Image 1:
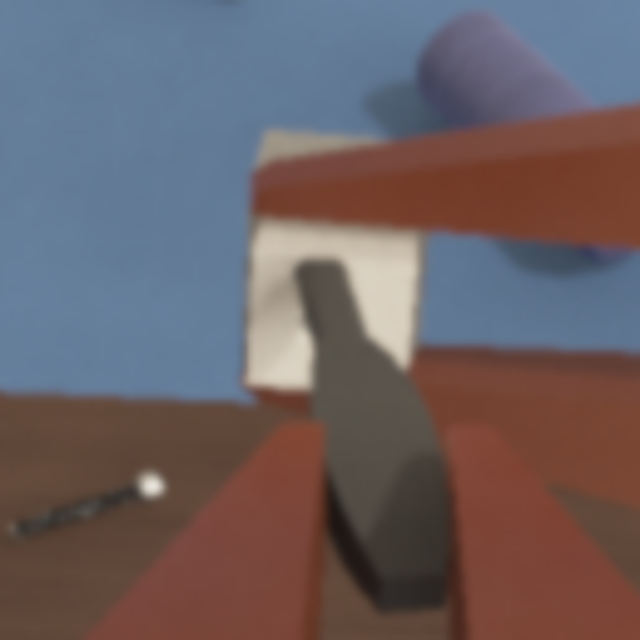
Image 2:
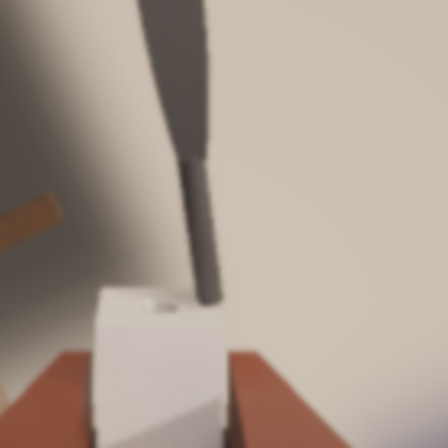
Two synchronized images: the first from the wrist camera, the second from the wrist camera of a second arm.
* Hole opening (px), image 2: (159, 306)
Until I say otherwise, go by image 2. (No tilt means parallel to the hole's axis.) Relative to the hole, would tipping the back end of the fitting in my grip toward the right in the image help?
Yes
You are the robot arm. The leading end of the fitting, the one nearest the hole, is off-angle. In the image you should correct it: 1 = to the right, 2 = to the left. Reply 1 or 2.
2
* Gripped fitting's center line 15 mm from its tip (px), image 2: (190, 155)
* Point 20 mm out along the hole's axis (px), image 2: (159, 102)
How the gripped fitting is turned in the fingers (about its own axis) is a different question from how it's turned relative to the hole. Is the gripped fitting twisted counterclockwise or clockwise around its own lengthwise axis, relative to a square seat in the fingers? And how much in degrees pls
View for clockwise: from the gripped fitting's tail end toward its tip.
Clockwise, 1°
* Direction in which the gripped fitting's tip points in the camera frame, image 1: [-0.18, -0.53, 0.83]
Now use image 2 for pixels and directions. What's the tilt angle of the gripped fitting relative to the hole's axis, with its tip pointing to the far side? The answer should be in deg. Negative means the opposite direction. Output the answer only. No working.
10
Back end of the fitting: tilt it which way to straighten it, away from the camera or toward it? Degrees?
Away from the camera, 10°
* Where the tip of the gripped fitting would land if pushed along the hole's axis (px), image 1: (320, 269)
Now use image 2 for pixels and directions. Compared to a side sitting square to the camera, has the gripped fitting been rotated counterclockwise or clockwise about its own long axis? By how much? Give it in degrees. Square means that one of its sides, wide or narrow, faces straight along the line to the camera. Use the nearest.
Unclear from this view: somewhere between 24° clockwise and 7° counterclockwise. I'd look again from closer, or from another side.
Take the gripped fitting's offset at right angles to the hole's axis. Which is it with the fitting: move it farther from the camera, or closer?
Move it closer to the camera, 1 mm.
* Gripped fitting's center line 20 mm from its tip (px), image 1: (352, 383)
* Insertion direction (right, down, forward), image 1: [-0.02, -0.40, 0.92]
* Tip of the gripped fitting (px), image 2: (209, 297)
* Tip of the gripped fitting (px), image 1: (320, 271)
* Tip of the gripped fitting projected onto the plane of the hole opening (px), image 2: (209, 302)
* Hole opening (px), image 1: (330, 325)
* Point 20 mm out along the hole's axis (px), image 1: (322, 407)
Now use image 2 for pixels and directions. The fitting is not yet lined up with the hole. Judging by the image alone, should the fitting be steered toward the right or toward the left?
Toward the left
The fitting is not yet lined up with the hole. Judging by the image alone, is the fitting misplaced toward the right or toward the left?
Toward the right
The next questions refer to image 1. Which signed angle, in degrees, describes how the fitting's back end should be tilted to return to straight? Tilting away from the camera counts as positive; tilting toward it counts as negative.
-8°
